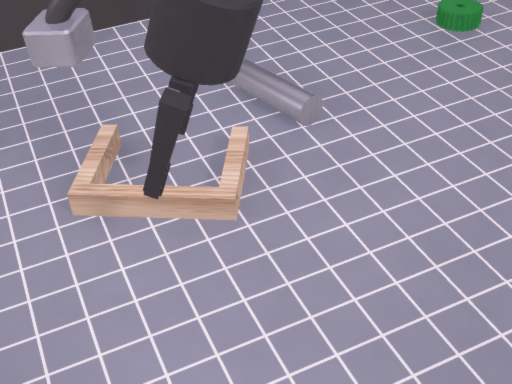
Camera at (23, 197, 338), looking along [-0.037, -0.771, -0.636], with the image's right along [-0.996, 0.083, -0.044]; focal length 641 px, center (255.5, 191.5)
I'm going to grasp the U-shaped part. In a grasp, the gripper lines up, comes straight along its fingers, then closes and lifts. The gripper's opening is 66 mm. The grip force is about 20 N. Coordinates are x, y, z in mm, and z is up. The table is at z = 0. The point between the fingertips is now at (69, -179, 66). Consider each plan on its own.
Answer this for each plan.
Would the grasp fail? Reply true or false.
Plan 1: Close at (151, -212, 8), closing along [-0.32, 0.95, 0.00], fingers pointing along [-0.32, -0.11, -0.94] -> true
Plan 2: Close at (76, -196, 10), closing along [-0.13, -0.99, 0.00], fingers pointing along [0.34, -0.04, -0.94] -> false
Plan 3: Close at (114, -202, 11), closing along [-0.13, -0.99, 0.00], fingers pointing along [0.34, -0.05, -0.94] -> false
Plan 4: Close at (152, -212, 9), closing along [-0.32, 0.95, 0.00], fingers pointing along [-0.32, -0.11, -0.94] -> true
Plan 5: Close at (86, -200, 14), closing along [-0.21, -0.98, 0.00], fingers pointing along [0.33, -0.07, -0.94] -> false
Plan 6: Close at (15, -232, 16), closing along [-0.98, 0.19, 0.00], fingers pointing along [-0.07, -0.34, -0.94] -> false
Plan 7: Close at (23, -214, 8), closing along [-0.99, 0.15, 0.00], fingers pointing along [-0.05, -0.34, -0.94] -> false
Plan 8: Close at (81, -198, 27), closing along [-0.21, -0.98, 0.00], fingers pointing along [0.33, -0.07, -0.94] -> true
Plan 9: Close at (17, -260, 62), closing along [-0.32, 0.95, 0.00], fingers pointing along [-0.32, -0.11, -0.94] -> true
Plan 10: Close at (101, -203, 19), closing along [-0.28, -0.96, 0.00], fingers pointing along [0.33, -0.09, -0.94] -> false
